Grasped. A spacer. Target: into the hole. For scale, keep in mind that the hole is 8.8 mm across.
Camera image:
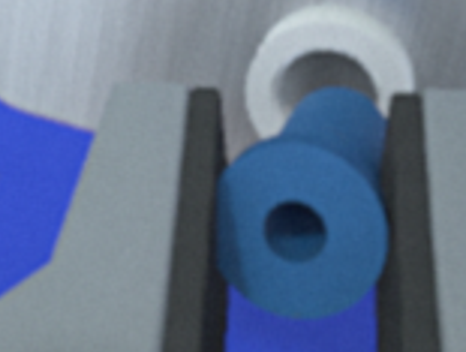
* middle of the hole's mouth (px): [326, 99]
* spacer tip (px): [338, 138]
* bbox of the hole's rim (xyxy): [275, 51, 377, 146]
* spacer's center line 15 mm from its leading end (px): [304, 211]
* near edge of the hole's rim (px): [340, 54]
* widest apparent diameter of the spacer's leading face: 107 px
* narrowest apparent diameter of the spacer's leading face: 100 px
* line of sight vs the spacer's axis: 20 degrees
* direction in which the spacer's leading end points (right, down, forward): [0.23, -0.11, 0.97]
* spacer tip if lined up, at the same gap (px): [315, 129]
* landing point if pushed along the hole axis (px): [347, 107]
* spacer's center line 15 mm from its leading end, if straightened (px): [306, 244]
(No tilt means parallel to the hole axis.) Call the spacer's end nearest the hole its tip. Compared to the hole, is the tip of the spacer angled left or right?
Right.
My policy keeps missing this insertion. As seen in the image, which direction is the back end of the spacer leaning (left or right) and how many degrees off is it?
Left, 3 degrees
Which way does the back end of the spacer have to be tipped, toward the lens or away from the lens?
Away from the lens
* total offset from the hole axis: 1.9 mm
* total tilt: 9 degrees
